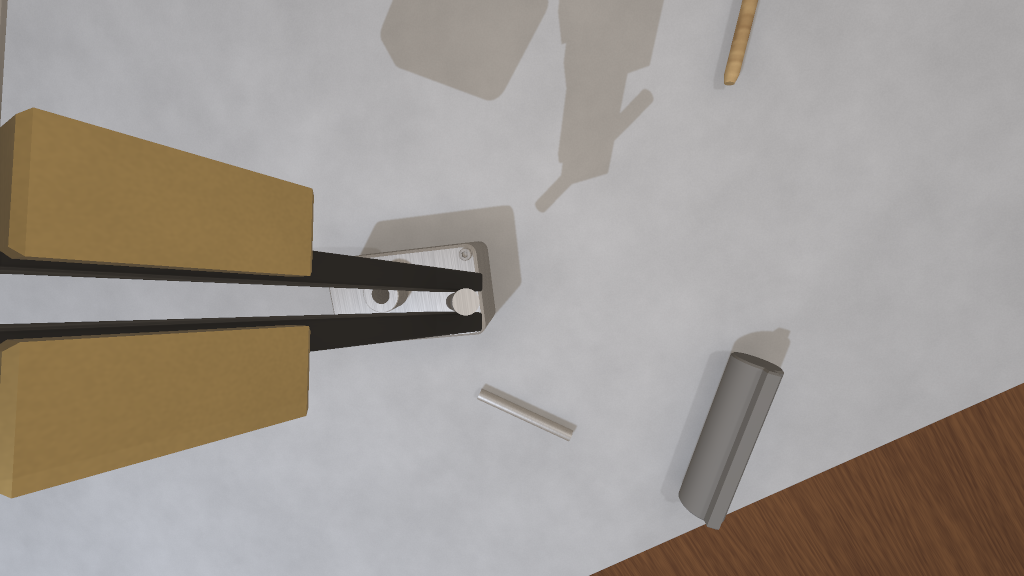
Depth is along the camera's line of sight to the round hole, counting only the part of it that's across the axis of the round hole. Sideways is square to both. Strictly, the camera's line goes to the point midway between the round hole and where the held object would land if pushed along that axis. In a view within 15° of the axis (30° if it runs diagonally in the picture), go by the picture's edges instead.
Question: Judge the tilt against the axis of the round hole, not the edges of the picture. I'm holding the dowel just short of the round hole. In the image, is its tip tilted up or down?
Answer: Down
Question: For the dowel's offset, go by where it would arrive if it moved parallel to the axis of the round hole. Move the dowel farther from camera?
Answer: Yes
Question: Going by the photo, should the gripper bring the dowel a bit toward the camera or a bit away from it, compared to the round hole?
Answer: A bit away from the camera, 41 mm.
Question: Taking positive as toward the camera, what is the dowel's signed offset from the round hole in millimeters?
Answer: +41 mm
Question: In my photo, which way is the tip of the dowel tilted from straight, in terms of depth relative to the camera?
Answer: Away from the camera
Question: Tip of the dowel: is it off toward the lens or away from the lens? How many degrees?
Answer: Away from the lens, 21°
